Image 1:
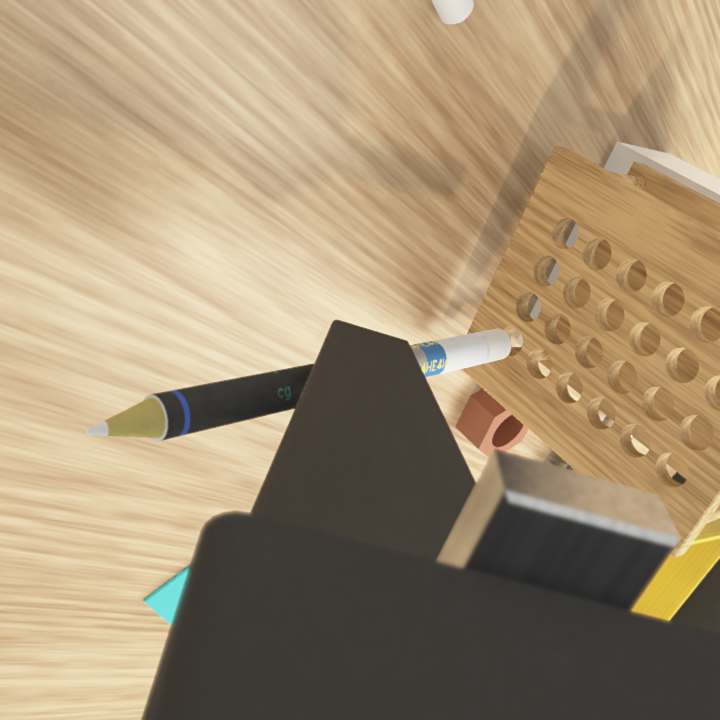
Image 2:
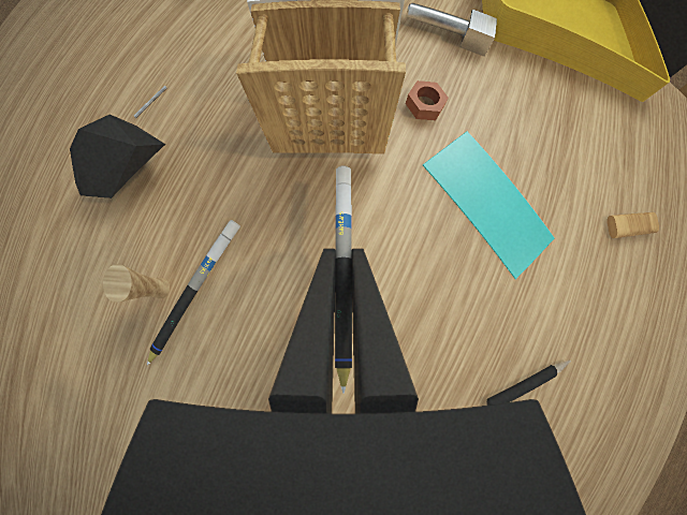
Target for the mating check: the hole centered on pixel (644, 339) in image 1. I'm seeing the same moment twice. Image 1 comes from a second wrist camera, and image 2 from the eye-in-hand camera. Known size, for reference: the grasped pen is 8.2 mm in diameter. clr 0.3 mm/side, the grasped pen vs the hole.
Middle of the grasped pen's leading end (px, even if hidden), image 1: (500, 343)
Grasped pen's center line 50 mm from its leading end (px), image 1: (372, 370)
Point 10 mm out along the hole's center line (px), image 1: (623, 340)
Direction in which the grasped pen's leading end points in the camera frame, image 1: [0.69, -0.13, 0.71]
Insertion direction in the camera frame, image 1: [0.75, -0.05, 0.65]
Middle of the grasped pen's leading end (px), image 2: (343, 168)
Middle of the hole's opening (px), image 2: (312, 112)
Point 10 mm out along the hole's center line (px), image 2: (311, 128)
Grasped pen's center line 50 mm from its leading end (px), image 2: (343, 255)
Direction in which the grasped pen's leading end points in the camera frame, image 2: [0.00, -0.97, 0.25]
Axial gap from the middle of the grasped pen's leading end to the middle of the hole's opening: 2.19 cm
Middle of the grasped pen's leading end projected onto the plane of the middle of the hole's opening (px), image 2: (344, 133)
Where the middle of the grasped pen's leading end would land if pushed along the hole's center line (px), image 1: (549, 340)
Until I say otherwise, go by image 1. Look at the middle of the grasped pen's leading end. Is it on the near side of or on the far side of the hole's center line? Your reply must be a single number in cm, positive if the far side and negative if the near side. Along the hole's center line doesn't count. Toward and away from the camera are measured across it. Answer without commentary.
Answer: +2.89
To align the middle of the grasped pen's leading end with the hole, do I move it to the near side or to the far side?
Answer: Near side
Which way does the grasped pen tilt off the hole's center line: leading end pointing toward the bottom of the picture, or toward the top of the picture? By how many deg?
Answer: Up, 5°
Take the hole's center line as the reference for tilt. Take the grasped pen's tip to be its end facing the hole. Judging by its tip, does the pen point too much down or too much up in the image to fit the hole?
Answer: up
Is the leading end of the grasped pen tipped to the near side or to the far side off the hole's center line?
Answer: Far side
